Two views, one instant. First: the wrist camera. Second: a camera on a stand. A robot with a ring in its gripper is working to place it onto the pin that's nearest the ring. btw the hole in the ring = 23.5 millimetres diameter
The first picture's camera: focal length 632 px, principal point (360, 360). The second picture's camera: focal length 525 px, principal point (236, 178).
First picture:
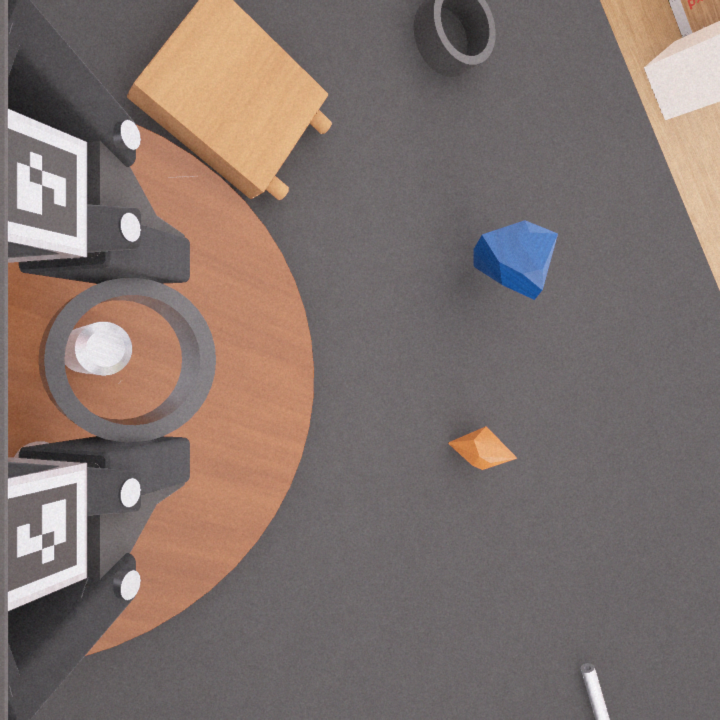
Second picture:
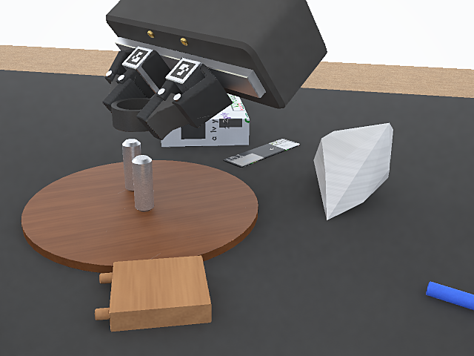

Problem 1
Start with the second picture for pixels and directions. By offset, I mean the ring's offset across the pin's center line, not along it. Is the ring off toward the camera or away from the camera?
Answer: away from the camera
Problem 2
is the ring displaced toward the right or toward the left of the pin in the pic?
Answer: toward the left
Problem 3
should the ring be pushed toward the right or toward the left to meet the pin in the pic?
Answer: toward the right
